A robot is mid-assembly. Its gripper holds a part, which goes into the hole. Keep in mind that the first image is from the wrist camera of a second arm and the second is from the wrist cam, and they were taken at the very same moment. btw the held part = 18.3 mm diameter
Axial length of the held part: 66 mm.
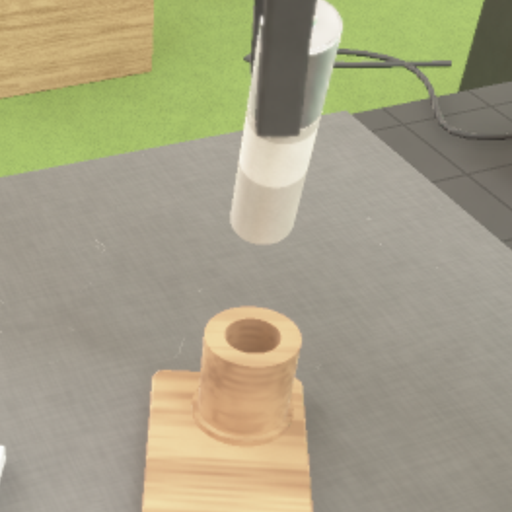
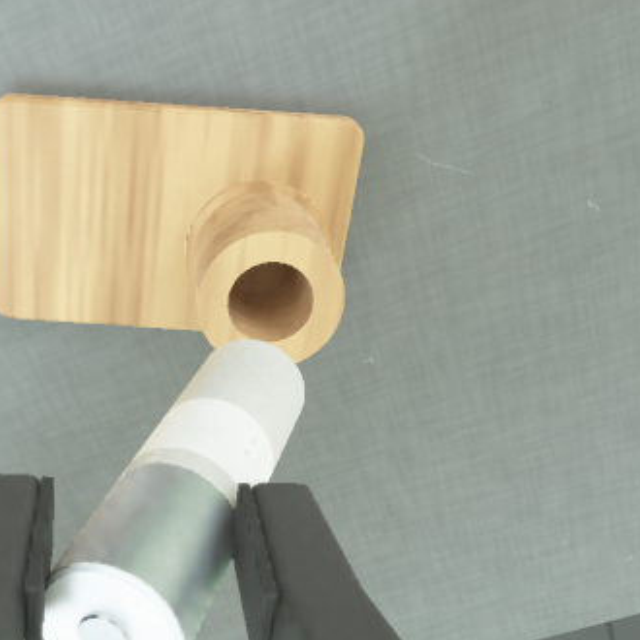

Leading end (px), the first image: (261,219)
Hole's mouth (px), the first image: (252,335)
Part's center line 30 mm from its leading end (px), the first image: (277,141)
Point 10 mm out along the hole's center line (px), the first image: (256,310)
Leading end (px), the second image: (252,387)
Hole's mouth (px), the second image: (270,302)
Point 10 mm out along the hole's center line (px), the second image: (275,321)
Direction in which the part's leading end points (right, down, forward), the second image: [0.36, -0.46, 0.81]
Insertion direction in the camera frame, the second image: [0.03, -0.50, 0.87]
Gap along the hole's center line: 47.6 mm
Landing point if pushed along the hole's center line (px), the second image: (233,286)
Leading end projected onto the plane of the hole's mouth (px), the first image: (243,351)
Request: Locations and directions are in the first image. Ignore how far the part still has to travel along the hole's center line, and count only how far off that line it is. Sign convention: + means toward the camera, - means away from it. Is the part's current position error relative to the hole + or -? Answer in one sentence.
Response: The error is +.
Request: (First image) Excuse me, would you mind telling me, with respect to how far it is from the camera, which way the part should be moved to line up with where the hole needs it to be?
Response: Farther from the camera
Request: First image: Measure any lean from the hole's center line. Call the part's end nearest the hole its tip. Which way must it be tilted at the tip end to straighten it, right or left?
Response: right
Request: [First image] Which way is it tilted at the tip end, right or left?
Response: left
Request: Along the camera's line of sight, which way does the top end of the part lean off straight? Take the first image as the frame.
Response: Toward the camera
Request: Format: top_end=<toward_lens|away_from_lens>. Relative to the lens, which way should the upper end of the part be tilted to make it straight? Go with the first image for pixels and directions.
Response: top_end=away_from_lens
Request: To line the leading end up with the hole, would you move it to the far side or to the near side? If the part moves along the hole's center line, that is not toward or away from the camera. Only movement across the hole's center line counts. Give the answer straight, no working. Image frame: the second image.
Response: Far side
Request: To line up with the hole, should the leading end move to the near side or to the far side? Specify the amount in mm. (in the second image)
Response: Far side, 5.8 mm
